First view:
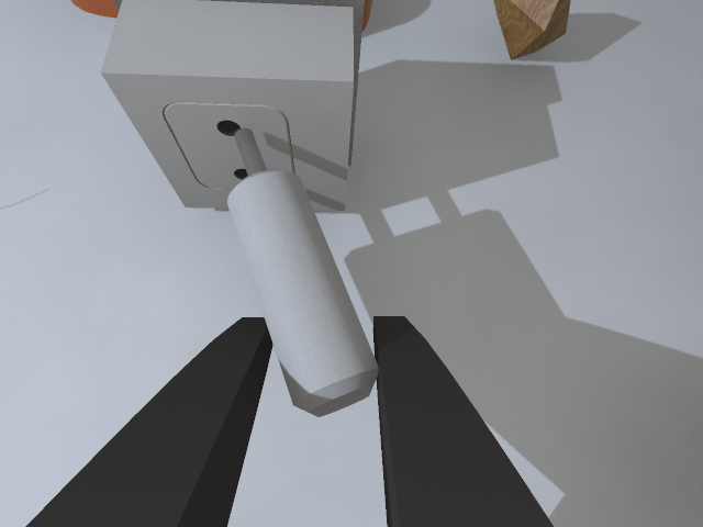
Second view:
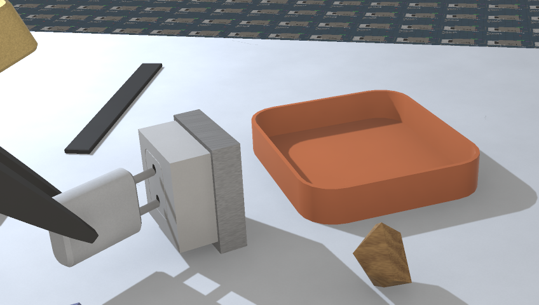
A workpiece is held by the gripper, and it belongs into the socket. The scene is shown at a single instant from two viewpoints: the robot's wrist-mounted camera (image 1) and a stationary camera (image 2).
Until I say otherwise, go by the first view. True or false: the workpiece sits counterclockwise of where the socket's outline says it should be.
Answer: True.
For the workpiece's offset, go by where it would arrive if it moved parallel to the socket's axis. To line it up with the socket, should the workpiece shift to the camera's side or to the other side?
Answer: the other side
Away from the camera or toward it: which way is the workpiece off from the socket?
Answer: toward
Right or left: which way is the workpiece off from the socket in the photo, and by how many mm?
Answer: Right, 4 mm
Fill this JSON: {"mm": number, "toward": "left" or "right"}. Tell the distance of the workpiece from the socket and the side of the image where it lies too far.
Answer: {"mm": 4, "toward": "right"}
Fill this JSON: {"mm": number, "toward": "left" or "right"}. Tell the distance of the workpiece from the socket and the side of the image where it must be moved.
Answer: {"mm": 4, "toward": "left"}
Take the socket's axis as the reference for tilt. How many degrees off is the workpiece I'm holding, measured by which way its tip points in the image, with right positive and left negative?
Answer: -20.5°
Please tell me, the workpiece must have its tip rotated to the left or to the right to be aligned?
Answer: To the right.
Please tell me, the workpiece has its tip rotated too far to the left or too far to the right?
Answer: Too far to the left.
